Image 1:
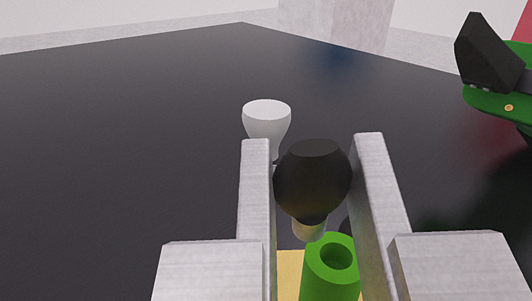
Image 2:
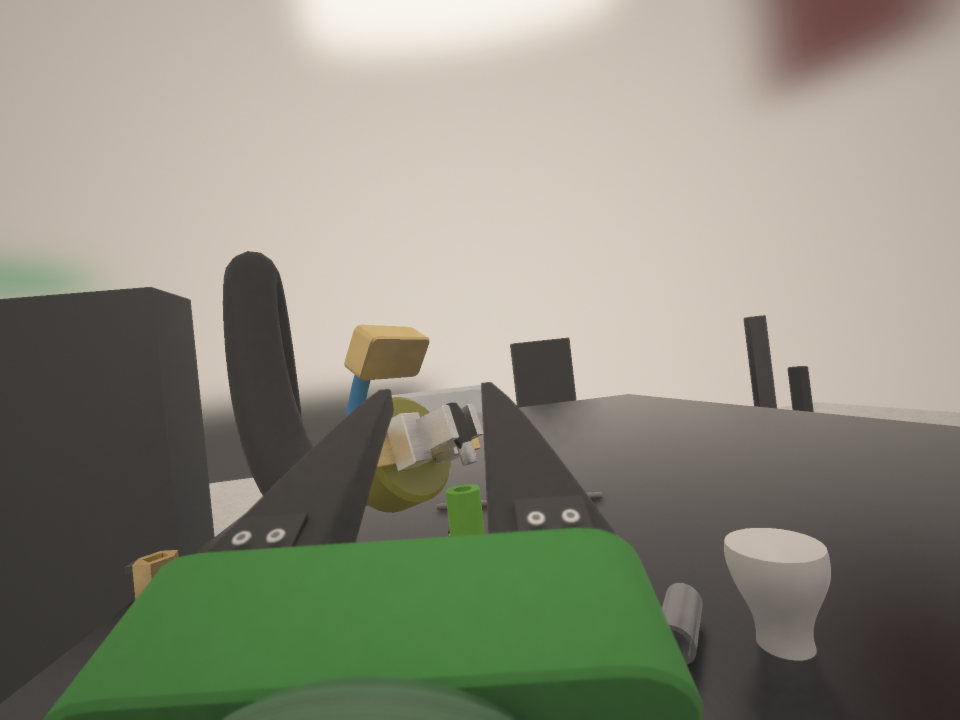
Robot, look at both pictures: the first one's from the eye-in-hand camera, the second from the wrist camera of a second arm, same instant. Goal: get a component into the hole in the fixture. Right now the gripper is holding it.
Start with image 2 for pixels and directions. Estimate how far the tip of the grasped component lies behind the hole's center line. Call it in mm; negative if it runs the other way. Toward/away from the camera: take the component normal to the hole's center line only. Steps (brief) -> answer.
Image 2: tip at (470, 463), hole at (462, 489)
Image 1: tip at (308, 226), hole at (336, 255)
Let g be the gap along the axis, d the offset away from image 2's camera, and s the offset to the right in image 2
s ≈ 6.8 mm
In image 2 it looks 15.2 mm out along the axis: 0.97 g + 0.25 d = 15.2
In image 1 it looks 6.0 mm out along the axis: 0.64 g - 0.66 d + 0.39 s = 6.0
Solving: g = 13.6 mm, d = 8.1 mm
So: +8.1

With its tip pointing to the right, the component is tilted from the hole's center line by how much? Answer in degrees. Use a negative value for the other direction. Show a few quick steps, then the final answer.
Tip at (470, 463)
30 mm back along its center line: (456, 419)
If it were straight, that would be at (465, 417)
The difference has a component of 9.2 px to the left
At about 1.53 px/mm, that's 9.2 / 1.53 = 6.0 mm
Its rear end leans asin(6.0 / 30) = 12° that way, so its tip points to the right
So: +12

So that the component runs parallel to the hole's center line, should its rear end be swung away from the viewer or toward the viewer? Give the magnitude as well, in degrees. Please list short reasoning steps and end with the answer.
If it were straight, the component would be seen about 78° from end-on
It's seen about 95° from end-on
Its rear end leans 95 - 78 = 17° away from the viewer, so its tip points toward the viewer
So: 17° toward

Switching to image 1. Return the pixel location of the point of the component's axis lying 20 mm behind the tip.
(310, 196)

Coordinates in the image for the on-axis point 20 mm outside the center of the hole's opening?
(345, 212)

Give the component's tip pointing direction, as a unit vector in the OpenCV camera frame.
[0.07, 0.61, 0.79]

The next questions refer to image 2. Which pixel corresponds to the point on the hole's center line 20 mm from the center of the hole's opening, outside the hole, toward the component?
(459, 457)

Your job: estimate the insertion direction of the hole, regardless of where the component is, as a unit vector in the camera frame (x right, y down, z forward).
[0.11, 0.99, -0.02]

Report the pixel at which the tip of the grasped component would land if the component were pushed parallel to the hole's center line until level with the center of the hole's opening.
(472, 484)

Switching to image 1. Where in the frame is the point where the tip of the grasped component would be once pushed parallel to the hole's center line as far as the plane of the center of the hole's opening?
(305, 254)

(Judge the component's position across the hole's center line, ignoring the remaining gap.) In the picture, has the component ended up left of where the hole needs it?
Yes

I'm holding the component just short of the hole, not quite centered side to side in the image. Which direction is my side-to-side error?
Leftward.
